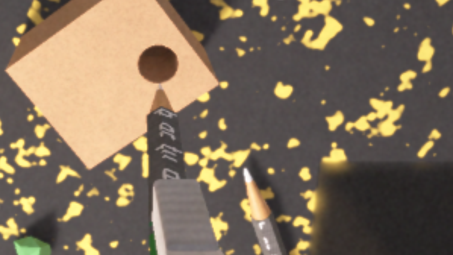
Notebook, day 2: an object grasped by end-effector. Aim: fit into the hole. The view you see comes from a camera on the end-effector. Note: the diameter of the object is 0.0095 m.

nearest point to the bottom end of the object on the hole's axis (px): x=163, y=91

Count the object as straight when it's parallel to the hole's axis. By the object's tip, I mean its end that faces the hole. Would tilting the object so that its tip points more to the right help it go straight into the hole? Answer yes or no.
no
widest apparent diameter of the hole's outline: 41 px
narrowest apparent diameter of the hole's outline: 37 px
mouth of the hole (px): x=158, y=64
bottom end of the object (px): x=159, y=85
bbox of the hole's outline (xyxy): [138, 45, 178, 82]
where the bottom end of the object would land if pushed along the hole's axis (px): x=154, y=58

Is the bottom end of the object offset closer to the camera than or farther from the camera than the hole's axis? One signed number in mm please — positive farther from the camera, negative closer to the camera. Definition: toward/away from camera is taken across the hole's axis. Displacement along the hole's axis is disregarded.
-2.4

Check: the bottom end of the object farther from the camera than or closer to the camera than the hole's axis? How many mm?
2.4 mm closer
